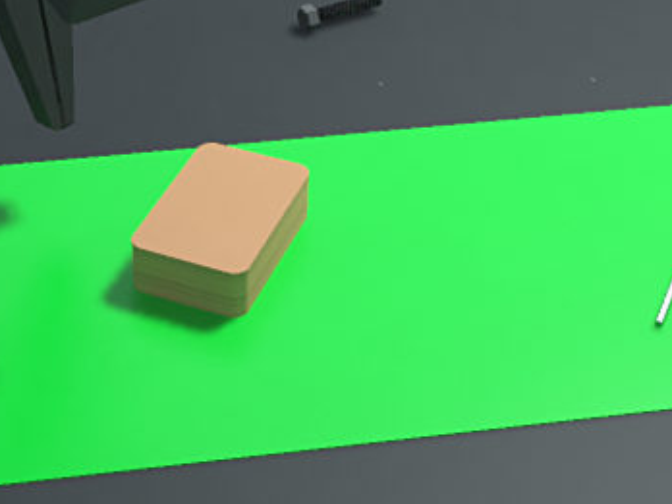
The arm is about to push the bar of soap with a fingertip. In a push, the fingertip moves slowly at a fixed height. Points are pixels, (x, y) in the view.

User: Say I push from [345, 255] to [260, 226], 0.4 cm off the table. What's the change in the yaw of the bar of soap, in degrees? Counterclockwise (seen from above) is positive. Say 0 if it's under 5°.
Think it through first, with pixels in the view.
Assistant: In the view, it goes mostly left.
The center of mass is at [222, 226]. Projected to the push's height, it's at [222, 240].
The push's line passes above the center of mass.
Pushing left, above the center of mass, turns it counterclockwise.
Answer: 29
